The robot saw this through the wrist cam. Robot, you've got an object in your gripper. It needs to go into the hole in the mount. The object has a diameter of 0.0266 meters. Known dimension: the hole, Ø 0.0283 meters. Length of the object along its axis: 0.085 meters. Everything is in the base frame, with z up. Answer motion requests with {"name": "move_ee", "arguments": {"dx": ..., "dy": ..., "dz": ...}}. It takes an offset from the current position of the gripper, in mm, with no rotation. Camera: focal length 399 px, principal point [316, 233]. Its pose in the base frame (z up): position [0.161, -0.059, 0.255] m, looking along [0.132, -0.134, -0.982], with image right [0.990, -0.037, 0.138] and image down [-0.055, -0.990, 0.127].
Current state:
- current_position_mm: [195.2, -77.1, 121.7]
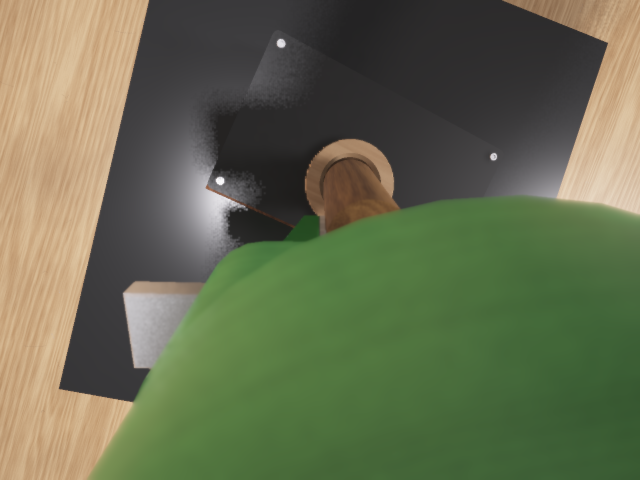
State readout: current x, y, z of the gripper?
[195.2, -77.1, 121.7]

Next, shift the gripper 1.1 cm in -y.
{"name": "move_ee", "arguments": {"dx": 0.0, "dy": -11.0, "dz": 0.0}}

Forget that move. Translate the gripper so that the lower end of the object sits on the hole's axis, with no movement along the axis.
{"name": "move_ee", "arguments": {"dx": 1.3, "dy": 0.6, "dz": 0.0}}
